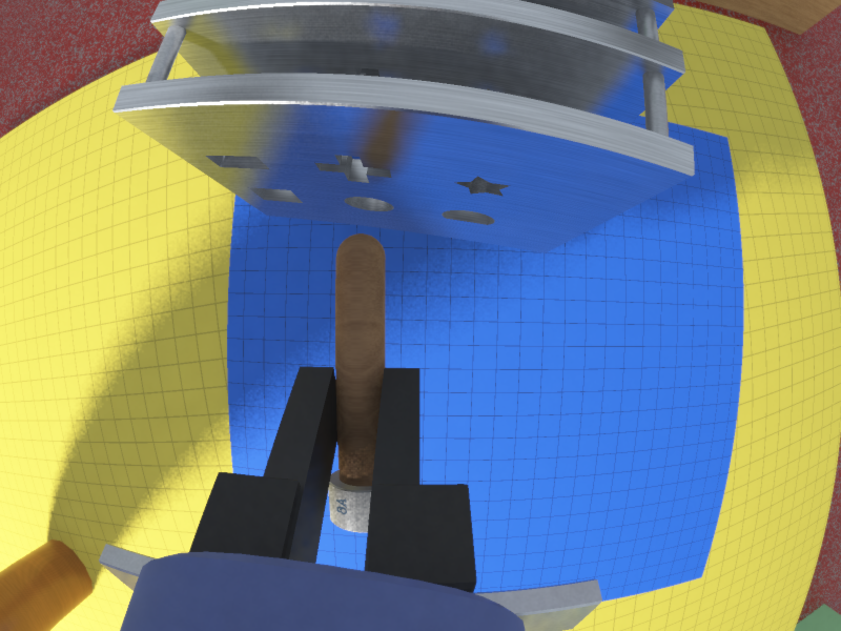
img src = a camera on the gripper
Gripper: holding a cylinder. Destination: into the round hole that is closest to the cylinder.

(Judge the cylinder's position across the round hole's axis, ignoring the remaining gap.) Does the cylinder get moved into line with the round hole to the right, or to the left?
right

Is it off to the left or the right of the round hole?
left

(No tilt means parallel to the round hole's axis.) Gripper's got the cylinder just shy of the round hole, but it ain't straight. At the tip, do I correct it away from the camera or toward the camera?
Toward

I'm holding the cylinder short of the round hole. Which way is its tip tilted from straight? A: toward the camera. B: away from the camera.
B

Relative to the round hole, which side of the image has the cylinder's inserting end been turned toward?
Left

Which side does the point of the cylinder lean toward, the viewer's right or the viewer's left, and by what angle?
The viewer's left, 8°

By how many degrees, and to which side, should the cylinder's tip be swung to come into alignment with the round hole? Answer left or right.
8 degrees, right
